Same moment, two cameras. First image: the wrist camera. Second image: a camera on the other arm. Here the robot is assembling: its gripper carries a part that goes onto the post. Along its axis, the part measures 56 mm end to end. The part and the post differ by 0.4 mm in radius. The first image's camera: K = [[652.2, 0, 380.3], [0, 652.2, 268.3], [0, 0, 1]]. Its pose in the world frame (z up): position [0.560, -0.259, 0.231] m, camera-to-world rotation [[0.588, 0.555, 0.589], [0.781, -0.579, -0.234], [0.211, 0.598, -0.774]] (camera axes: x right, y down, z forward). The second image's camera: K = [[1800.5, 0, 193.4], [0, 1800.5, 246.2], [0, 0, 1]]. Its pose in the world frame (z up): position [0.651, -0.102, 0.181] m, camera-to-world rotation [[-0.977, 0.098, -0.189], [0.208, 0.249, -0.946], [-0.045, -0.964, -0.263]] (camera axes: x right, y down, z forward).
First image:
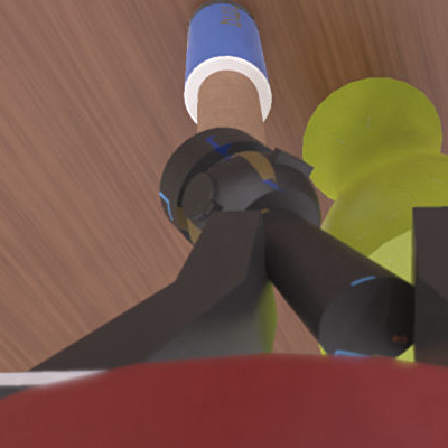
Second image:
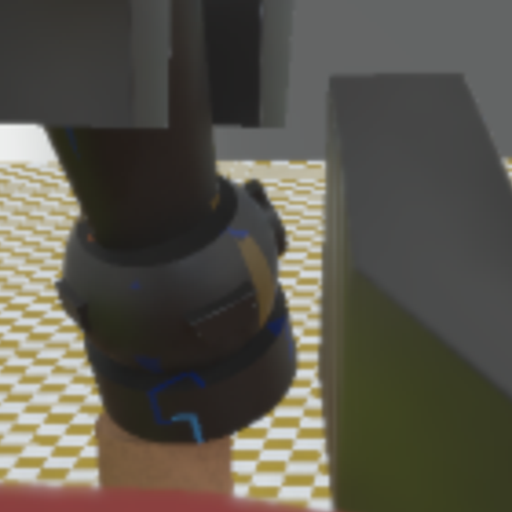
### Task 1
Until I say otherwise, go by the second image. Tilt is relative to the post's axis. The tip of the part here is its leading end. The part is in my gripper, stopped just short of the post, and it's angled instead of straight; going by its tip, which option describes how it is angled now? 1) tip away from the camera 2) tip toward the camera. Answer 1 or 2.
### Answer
1

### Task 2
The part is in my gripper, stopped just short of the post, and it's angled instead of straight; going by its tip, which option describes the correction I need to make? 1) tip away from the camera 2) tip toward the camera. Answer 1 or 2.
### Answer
2

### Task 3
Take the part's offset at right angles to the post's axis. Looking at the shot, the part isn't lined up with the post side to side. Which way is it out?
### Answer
Right

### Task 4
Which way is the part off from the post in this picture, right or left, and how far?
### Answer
Right, 4.7 mm

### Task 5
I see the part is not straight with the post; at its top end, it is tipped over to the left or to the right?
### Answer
It is tipped to the left.

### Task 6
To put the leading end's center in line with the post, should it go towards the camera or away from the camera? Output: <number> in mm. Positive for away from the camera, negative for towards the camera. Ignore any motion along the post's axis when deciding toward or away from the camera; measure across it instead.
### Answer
-1.5

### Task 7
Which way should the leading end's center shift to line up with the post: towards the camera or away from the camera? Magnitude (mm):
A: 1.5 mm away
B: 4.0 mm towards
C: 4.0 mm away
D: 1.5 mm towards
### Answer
D
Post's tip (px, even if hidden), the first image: [235, 184]
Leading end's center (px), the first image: [217, 184]
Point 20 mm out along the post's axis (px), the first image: [239, 235]
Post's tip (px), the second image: [162, 419]
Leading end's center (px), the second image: [198, 373]
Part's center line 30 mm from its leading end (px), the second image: [147, 179]
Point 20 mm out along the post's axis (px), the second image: [154, 262]
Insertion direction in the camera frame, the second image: [0.05, 0.96, 0.26]
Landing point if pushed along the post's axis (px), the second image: [200, 413]
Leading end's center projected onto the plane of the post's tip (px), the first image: [216, 172]

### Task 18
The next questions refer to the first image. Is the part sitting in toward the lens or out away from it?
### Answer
in
